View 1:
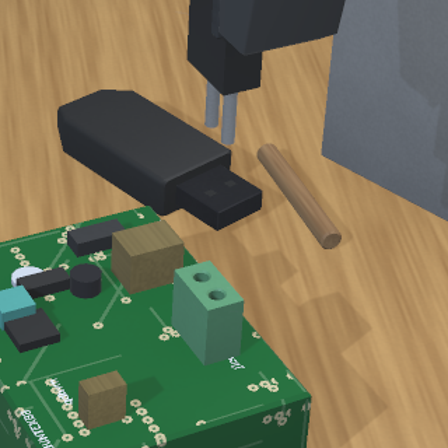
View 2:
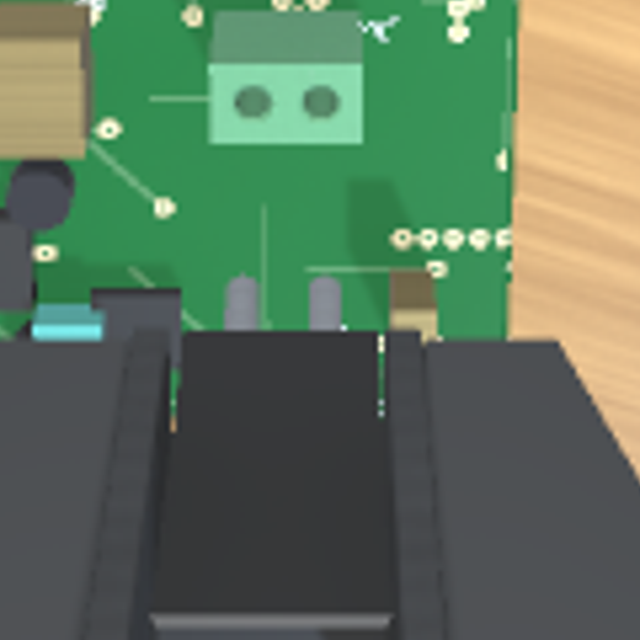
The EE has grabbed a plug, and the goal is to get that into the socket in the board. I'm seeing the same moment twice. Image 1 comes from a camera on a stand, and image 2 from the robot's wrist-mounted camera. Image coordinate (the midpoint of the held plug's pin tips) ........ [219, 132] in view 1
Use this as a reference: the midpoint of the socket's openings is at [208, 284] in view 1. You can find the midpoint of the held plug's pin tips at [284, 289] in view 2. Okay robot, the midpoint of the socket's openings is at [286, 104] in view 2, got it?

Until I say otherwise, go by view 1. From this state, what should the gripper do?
It's lined up and straight, so guide it straight in.

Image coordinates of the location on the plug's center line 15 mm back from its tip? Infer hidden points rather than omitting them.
[224, 44]

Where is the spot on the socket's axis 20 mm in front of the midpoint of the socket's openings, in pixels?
[215, 178]

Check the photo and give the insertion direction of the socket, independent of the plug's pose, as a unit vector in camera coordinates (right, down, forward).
[-0.05, 0.85, 0.53]

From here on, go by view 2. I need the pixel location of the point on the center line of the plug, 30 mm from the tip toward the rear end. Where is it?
[274, 592]

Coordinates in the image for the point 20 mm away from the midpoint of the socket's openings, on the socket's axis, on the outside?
[282, 228]

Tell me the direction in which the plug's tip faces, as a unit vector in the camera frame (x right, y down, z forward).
[0.00, -0.32, 0.95]

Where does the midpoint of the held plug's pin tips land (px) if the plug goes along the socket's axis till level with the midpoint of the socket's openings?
[289, 104]

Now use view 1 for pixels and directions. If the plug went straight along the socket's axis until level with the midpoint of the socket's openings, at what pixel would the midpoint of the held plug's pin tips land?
[209, 285]
